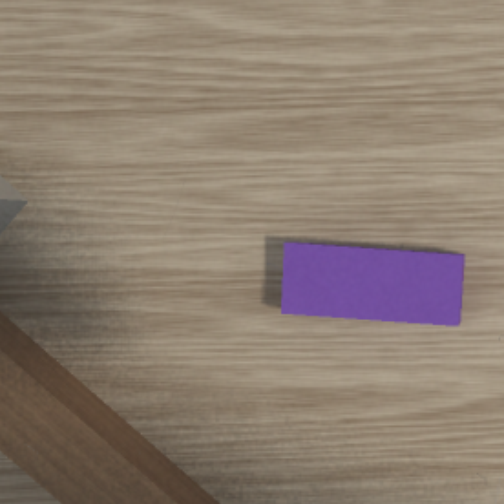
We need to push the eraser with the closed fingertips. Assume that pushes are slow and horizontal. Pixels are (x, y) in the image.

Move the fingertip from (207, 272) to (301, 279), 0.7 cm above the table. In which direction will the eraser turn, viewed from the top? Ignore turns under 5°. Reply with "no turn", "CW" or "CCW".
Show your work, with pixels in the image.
In the image, it goes mostly right.
The center of mass is at (374, 283).
The push's line passes through the center of mass.
Pushing right, through the center of mass, slides it with almost no turn.
Answer: no turn
